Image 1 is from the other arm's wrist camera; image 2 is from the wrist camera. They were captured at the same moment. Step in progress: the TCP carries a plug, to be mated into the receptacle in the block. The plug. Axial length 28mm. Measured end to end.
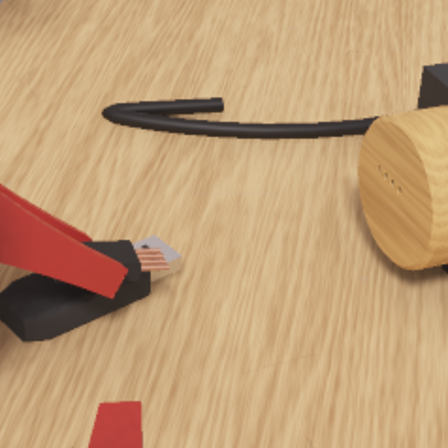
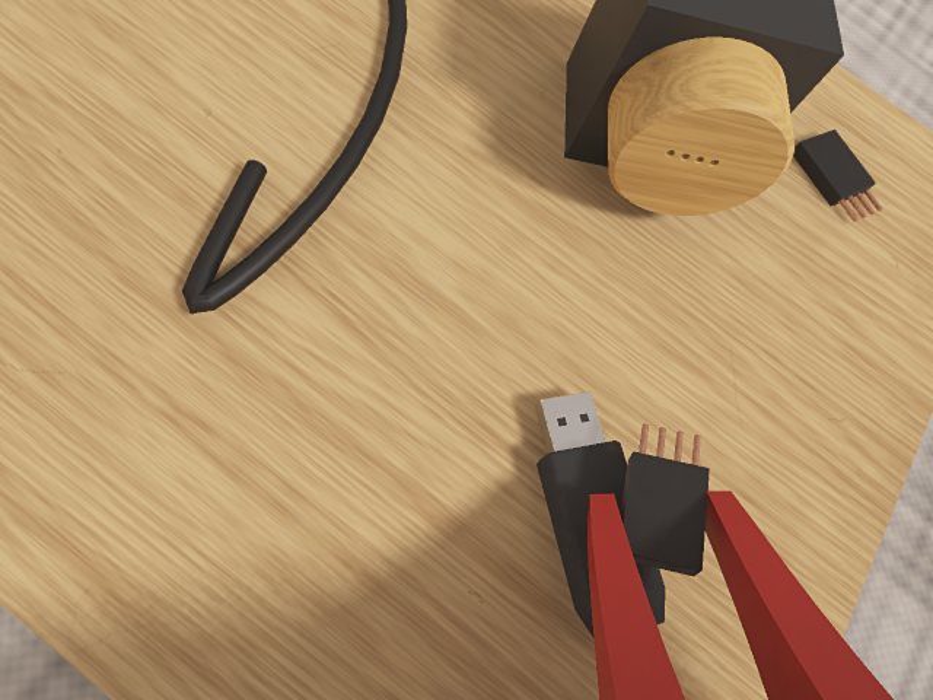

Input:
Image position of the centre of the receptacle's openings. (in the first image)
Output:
(389, 179)
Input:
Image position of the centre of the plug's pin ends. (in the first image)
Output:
(164, 258)
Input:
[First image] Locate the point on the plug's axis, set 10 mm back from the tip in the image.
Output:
(124, 260)
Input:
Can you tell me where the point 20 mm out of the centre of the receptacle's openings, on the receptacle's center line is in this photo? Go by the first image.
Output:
(317, 192)
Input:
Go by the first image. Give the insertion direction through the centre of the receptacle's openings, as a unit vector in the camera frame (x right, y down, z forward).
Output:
[0.94, -0.15, 0.30]
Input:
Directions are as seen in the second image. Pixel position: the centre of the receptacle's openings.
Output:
(692, 158)
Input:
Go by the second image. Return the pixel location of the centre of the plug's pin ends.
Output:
(671, 430)
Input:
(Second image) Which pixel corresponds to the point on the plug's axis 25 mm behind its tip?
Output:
(659, 551)
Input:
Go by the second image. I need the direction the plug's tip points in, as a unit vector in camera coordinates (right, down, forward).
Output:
[0.23, -0.85, 0.48]
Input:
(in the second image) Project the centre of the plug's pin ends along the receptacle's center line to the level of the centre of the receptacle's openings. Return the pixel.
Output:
(660, 190)
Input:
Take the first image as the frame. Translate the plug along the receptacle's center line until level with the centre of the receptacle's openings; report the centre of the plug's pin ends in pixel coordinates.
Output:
(380, 217)
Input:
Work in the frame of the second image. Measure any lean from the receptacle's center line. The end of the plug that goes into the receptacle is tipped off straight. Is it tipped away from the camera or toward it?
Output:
away
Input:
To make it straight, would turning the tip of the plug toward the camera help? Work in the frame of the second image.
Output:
Yes
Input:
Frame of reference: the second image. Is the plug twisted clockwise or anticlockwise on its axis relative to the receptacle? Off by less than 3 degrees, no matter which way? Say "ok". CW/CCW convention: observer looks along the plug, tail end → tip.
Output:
Anticlockwise
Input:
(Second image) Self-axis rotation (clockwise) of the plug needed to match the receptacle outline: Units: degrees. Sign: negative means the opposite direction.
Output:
13
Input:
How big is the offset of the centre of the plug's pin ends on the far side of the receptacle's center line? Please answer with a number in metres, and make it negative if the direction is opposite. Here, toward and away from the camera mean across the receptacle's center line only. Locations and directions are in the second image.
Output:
0.0102
